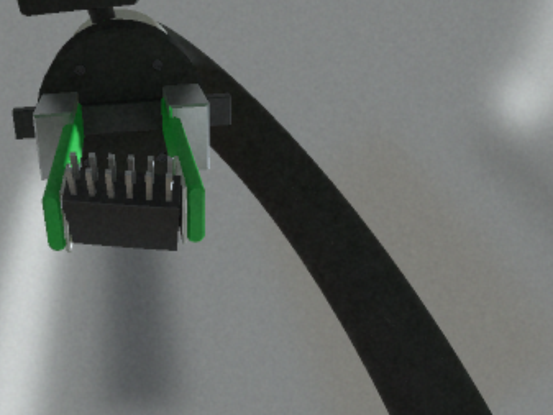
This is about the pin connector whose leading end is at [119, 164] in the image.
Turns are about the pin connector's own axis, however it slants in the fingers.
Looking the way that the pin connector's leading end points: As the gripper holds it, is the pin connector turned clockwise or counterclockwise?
Counterclockwise
